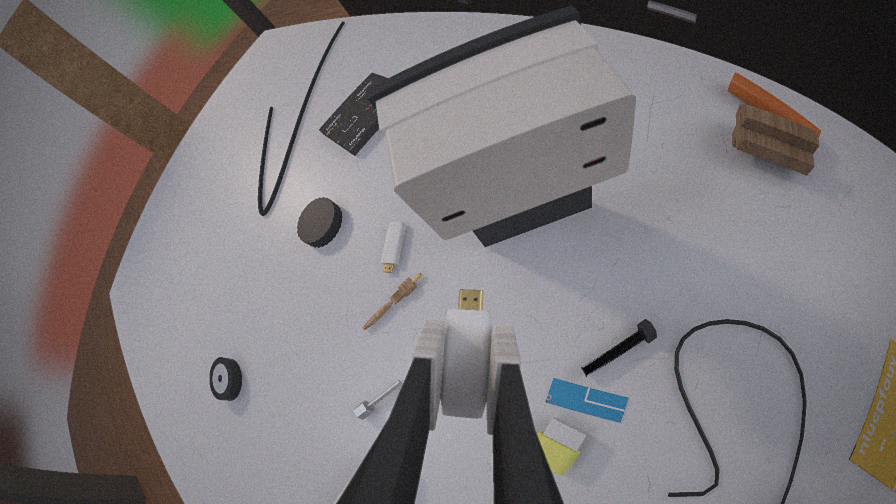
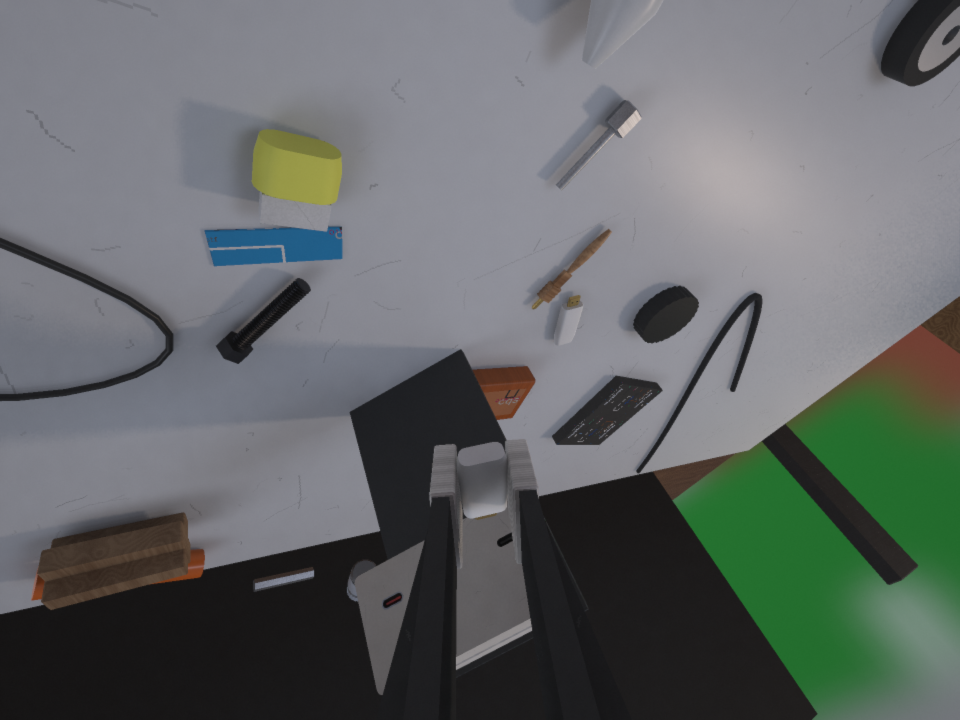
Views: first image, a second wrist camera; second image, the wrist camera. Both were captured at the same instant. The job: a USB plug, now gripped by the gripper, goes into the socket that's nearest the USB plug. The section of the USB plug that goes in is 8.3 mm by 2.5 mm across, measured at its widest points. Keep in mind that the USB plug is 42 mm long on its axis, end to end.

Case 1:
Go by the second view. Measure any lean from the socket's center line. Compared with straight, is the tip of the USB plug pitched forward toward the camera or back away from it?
The tip is pitched back away from the camera.
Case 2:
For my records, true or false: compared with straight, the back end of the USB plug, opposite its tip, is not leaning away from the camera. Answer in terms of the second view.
True
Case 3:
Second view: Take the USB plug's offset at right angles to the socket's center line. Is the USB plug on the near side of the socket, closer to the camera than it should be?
No
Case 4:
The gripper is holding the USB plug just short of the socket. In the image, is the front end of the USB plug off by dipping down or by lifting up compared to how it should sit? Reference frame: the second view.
down
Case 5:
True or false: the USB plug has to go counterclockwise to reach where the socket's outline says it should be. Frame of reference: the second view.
True.
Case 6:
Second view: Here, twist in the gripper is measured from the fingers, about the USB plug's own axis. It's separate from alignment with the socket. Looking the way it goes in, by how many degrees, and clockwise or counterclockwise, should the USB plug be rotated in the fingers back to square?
It should be rotated 9° clockwise back to square.
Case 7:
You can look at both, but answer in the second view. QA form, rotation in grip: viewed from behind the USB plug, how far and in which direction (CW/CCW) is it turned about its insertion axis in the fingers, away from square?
9° CCW
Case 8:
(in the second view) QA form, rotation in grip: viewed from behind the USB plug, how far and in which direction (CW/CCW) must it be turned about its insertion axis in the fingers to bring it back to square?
9° CW
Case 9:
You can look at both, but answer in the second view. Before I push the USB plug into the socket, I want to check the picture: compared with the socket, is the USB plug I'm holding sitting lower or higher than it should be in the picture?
higher
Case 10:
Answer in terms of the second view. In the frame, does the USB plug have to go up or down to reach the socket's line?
It has to go down in the frame.
